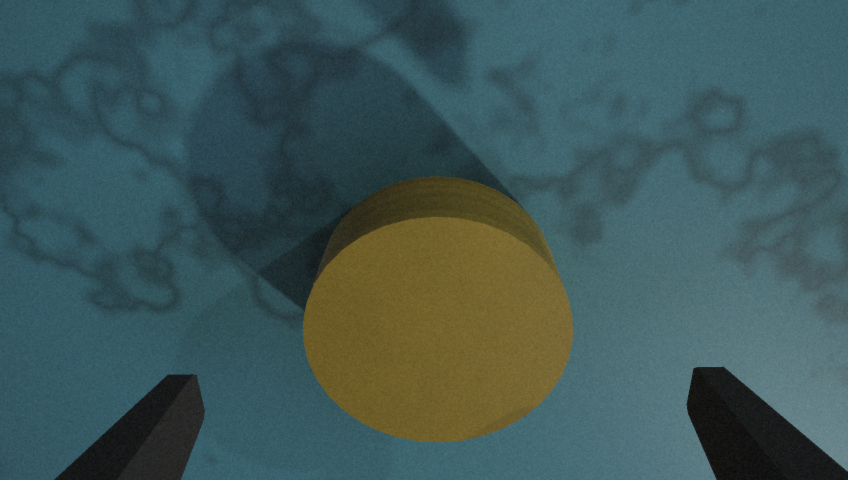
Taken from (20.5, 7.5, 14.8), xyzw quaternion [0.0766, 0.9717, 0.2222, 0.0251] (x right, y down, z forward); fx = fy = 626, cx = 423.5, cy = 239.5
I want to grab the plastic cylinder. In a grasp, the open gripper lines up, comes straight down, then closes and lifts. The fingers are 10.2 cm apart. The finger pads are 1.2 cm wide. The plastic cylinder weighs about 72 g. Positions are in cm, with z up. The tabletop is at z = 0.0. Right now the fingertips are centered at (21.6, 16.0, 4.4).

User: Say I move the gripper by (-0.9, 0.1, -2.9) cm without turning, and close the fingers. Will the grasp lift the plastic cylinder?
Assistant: Yes.
